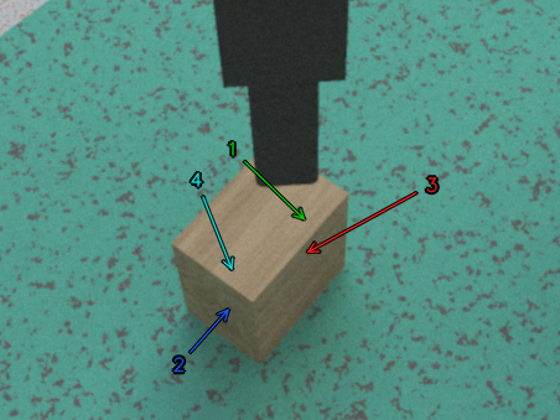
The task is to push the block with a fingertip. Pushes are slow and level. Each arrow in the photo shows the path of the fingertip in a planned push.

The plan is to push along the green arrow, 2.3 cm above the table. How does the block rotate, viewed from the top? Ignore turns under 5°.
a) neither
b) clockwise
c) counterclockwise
b
